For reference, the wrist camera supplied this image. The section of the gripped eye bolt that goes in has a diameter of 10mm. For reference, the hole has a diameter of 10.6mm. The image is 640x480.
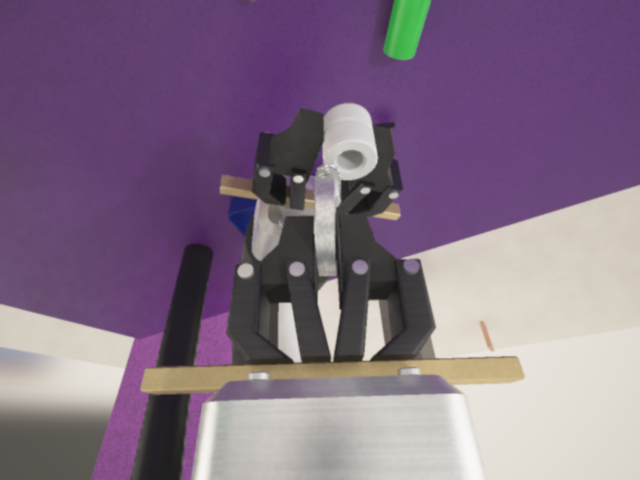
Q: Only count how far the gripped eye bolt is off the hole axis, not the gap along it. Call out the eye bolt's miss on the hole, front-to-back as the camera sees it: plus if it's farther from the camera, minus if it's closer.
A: +3 mm
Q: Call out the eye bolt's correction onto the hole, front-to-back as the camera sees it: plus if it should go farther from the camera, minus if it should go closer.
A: -3 mm
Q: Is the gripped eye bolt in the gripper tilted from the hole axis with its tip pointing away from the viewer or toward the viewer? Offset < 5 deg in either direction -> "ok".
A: ok
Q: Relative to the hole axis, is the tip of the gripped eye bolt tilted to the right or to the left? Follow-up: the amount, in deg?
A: right, 3 deg
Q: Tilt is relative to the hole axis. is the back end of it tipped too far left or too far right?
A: left
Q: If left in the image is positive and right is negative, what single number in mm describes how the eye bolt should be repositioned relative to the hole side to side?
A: -9 mm
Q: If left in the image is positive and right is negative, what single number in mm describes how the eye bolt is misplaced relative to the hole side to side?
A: +9 mm
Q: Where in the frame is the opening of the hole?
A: (350, 162)
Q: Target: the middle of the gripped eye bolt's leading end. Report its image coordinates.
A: (328, 172)
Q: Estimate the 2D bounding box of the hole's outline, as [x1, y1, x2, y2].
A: [336, 151, 363, 171]
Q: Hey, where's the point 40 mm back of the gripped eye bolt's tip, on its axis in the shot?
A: (326, 259)
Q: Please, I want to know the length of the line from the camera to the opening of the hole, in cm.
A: 12.7 cm
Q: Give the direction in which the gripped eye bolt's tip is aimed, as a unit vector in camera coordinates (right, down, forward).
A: [0.03, -0.84, 0.54]
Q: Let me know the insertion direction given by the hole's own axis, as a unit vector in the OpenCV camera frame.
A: [-0.03, -0.85, 0.53]
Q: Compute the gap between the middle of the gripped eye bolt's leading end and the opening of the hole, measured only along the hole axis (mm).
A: 2 mm
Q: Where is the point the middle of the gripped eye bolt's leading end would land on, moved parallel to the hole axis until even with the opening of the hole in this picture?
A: (327, 169)
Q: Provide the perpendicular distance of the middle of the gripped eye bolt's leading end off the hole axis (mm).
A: 10 mm
